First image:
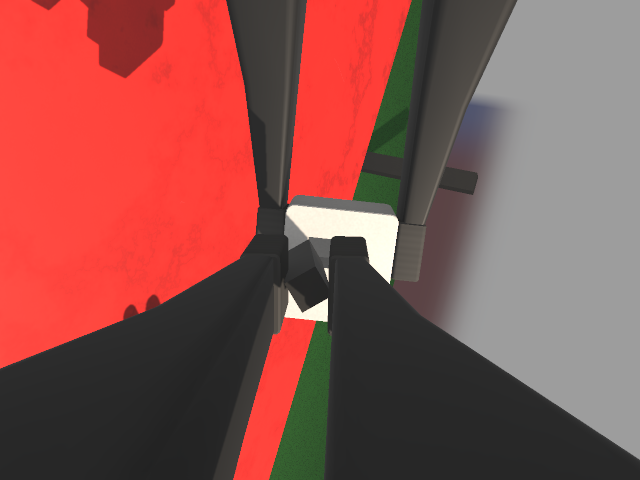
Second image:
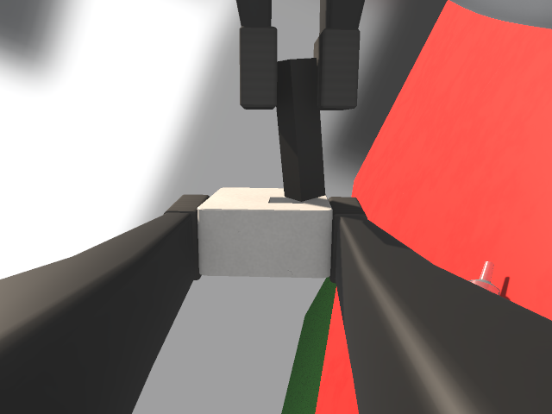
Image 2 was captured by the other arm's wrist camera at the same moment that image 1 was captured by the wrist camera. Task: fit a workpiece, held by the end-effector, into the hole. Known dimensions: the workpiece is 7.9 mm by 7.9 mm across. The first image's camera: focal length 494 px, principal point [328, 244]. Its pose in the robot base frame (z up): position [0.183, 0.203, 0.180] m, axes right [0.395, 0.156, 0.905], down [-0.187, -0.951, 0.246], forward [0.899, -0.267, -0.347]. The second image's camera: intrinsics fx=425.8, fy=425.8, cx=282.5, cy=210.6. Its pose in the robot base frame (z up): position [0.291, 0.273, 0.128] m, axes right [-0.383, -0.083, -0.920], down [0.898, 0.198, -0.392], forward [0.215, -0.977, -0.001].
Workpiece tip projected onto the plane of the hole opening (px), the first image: [304, 256]
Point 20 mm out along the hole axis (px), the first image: [318, 275]
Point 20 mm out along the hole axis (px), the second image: [287, 123]
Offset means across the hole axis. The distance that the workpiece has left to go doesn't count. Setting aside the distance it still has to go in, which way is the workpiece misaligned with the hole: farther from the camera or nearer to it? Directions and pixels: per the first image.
Farther
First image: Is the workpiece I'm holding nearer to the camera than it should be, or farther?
It's farther than it should be.
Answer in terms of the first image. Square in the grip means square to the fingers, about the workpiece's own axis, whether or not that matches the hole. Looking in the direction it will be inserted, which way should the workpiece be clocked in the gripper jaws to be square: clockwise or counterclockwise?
Clockwise
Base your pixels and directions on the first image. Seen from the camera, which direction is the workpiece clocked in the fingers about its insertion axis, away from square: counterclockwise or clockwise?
counterclockwise
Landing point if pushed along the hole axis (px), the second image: [304, 199]
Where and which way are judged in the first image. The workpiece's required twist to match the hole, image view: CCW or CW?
CW
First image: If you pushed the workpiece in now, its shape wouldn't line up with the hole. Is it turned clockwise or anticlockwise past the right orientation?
It's turned anticlockwise past it.
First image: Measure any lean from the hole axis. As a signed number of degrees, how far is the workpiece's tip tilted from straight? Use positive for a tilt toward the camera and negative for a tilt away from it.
-5.8°
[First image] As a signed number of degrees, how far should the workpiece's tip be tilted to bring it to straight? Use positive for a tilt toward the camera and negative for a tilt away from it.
+5.8°
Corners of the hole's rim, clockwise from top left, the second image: [270, 197], [302, 197], [303, 203], [268, 202]
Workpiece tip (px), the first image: [303, 257]
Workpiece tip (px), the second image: [304, 196]
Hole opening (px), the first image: [321, 253]
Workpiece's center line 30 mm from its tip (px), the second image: [295, 80]
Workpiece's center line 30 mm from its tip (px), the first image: [307, 284]
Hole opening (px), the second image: [286, 200]
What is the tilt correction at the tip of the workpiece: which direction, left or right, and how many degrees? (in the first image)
Right, 5.1°
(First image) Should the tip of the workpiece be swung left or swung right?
It should be swung right.
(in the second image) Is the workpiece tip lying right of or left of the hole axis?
Right
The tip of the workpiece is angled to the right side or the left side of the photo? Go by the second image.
It is angled to the right side.
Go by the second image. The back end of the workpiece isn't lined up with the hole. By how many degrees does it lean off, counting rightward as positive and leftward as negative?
-5.6°
